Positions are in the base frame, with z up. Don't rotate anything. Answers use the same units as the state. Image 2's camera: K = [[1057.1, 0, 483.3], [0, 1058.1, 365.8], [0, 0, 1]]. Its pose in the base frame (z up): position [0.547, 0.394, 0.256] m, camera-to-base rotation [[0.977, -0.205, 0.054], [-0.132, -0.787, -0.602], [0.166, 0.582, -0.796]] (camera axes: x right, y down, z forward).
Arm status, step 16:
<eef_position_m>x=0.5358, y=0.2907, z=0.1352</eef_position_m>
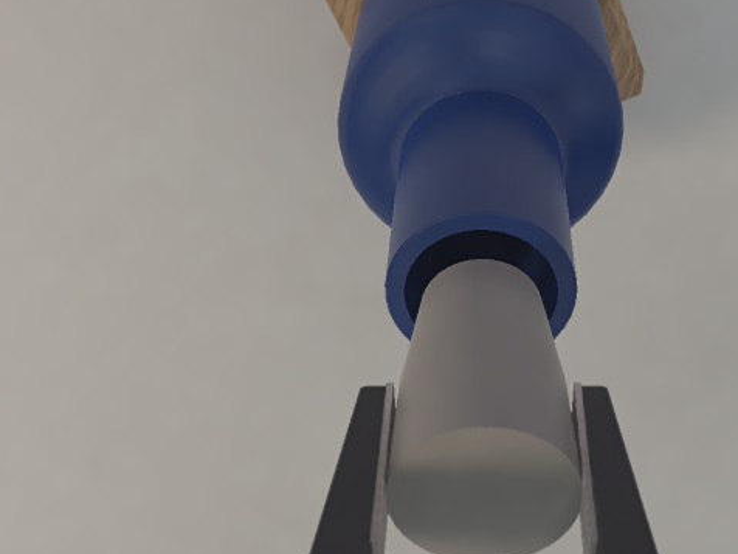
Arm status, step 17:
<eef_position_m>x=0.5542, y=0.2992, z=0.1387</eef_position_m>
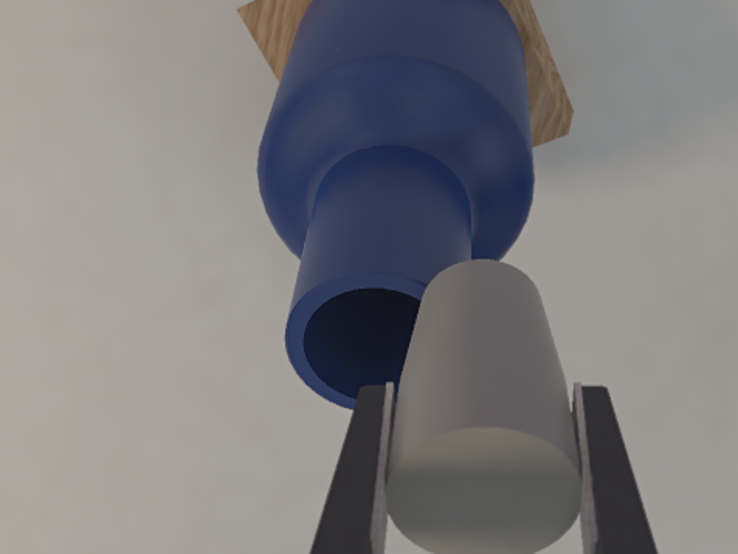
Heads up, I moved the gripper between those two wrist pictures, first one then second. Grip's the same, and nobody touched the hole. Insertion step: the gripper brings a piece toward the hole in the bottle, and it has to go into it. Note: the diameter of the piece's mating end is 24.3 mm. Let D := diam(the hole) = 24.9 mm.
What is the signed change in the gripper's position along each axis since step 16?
x=0.0184, y=0.0085, z=0.0035
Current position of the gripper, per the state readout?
x=0.5542, y=0.2992, z=0.1387
